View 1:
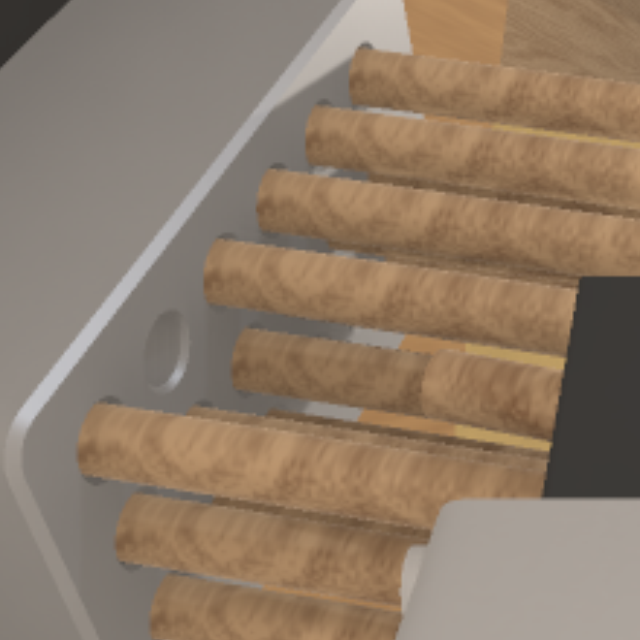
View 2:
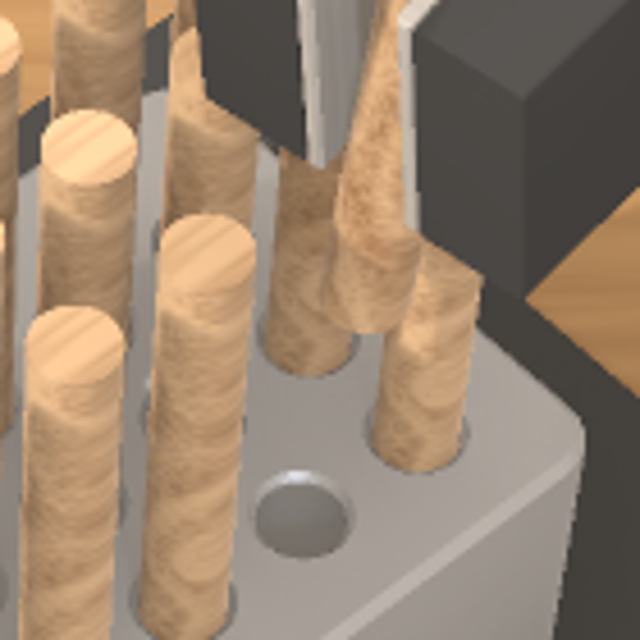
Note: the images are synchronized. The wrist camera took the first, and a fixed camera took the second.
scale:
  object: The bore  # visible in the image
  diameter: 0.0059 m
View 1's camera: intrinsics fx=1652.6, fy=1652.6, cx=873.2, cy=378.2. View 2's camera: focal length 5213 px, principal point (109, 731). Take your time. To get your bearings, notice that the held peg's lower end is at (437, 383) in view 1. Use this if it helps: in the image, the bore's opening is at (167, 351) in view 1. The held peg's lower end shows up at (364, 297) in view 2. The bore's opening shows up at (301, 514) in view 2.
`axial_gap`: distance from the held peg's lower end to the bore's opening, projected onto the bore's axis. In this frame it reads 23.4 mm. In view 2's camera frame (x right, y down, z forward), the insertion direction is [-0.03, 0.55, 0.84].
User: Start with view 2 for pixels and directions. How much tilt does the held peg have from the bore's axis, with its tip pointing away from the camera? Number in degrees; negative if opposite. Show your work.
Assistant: If it were straight, the held peg would be seen about 38° from end-on
It's seen about 41° from end-on
Its back end leans 41 - 38 = 3° further from the camera, so its tip points nearer to the camera
So: -3

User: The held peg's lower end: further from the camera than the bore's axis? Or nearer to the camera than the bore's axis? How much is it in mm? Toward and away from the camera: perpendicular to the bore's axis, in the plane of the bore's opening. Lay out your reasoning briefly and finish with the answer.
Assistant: View 2: tip at (364, 297), bore at (301, 514)
View 1: tip at (437, 383), bore at (167, 351)
Let g be the gap along the axis, d the offset away from view 2's camera, and s the offset to the right in view 2
s ≈ 2.4 mm
In view 2 it looks 13.2 mm out along the axis: 0.59 g + 0.81 d - 0.01 s = 13.2
In view 1 it looks 19.4 mm out along the axis: 0.88 g - 0.01 d - 0.48 s = 19.4
Solving: g = 23.3 mm, d = -0.7 mm
So: 0.7 mm nearer
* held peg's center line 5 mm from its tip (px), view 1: (497, 395)
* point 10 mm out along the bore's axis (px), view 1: (285, 369)
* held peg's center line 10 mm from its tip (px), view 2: (388, 187)
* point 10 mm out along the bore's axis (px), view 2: (310, 420)
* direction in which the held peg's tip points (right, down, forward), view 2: [-0.10, 0.57, 0.82]
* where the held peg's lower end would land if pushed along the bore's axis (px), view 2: (338, 526)
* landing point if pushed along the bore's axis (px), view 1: (153, 341)

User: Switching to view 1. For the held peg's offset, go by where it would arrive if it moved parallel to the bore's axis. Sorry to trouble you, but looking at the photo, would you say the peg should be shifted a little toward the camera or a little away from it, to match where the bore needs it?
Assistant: away

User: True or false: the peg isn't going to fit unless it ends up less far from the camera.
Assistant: False

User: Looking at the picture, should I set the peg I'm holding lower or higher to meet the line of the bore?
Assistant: lower

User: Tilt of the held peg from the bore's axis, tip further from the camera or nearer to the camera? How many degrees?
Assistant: 4° further
